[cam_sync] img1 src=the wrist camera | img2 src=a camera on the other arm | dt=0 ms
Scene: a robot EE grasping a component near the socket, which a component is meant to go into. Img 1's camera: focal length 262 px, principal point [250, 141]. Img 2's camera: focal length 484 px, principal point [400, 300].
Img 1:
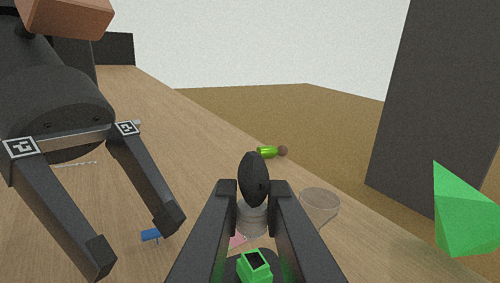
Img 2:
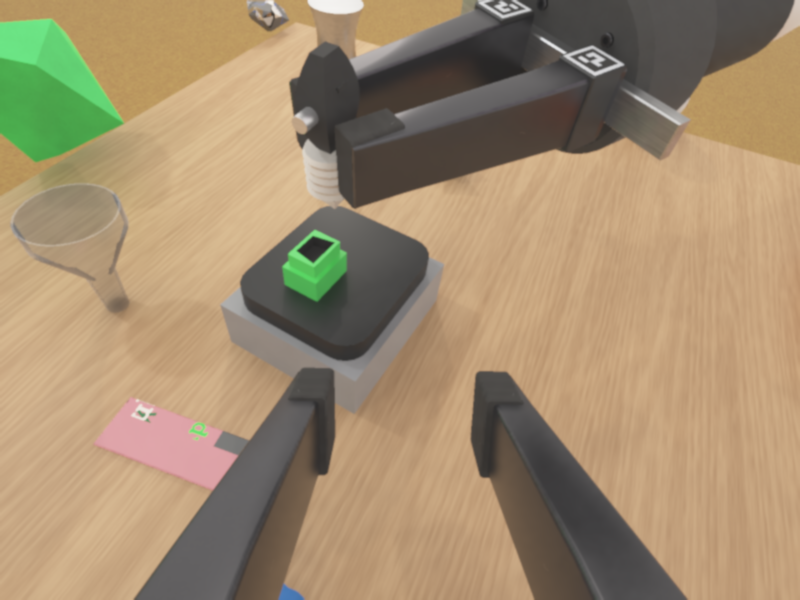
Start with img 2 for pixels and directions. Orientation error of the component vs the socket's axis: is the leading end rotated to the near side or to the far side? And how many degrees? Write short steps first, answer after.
Leading end at [335, 194]
50 mm back along its center line: [325, 58]
If it were straight, that would be at [332, 53]
The difference has a component of 5.0 px to the near side
At about 1.55 px/mm, that's 5.0 / 1.55 = 3.2 mm
Its upper end leans asin(3.2 / 50) = 4° that way, so its leading end points to the far side
Final answer: Far side, 4°
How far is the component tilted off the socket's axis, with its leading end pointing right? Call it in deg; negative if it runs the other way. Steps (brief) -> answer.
Leading end at [335, 194]
50 mm back along its center line: [325, 58]
If it were straight, that would be at [332, 53]
The difference has a component of 8.3 px left
At about 3.54 px/mm, that's 8.3 / 3.54 = 2.3 mm
Its upper end leans asin(2.3 / 50) = 3° that way, so its leading end points right
Final answer: +3
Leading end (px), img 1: [251, 234]
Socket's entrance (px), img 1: [255, 259]
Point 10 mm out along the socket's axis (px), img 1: [256, 248]
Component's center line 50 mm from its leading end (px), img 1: [253, 157]
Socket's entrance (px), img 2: [314, 247]
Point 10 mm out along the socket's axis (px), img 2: [313, 229]
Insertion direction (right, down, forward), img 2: [-0.09, 0.65, 0.76]
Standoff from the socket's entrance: 27.2 mm
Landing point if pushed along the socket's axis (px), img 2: [336, 248]
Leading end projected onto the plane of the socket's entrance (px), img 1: [248, 268]
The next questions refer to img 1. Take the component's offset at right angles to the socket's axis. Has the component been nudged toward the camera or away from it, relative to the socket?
Toward it
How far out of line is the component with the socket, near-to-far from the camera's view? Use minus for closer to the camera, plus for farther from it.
-7.8 mm
